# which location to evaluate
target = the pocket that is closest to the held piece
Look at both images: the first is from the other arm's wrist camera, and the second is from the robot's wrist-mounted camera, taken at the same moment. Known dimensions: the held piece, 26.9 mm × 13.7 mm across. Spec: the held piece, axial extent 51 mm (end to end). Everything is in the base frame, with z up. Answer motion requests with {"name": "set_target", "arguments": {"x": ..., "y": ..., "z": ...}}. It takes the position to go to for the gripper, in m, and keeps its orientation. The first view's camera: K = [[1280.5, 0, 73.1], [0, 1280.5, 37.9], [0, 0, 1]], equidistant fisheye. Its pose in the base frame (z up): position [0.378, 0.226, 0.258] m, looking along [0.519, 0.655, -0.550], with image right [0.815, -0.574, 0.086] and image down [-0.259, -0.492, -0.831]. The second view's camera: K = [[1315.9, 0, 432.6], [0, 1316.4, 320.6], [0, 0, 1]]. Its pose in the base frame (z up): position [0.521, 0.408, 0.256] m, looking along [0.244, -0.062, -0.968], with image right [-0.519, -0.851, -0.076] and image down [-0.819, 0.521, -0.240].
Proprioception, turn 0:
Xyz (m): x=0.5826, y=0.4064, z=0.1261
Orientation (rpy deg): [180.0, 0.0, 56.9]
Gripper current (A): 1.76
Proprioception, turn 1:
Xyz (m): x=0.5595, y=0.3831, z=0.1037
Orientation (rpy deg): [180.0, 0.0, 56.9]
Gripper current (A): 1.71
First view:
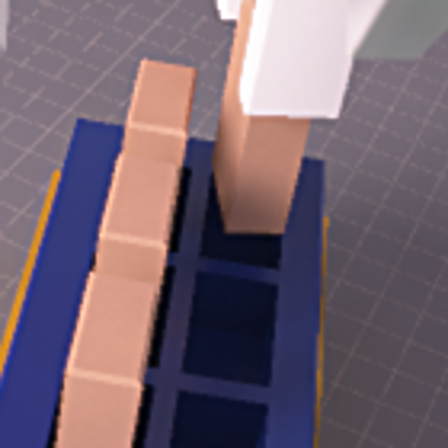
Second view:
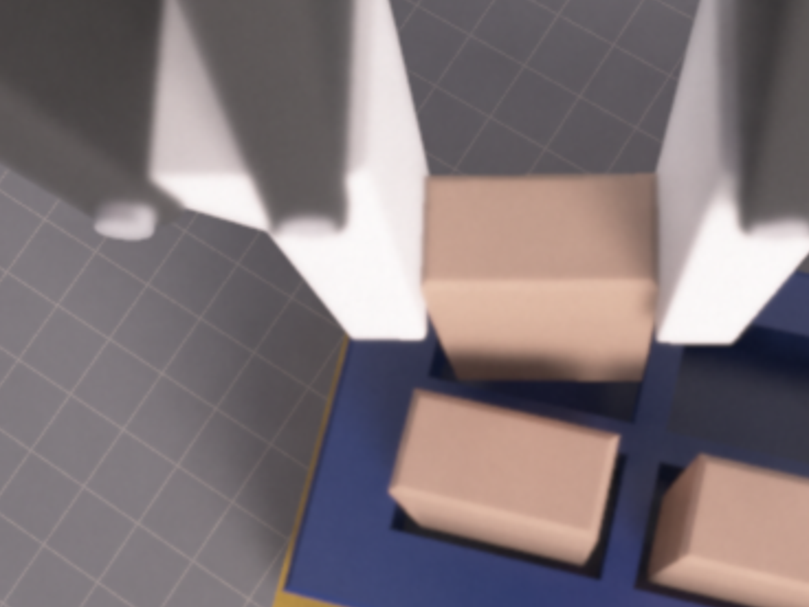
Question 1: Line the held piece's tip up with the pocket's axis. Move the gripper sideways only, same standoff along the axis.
{"name": "set_target", "arguments": {"x": 0.5608, "y": 0.3833, "z": 0.1037}}
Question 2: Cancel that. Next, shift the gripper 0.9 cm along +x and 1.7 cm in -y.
{"name": "set_target", "arguments": {"x": 0.5685, "y": 0.3661, "z": 0.1037}}
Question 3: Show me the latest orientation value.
[180.0, 0.0, 56.9]
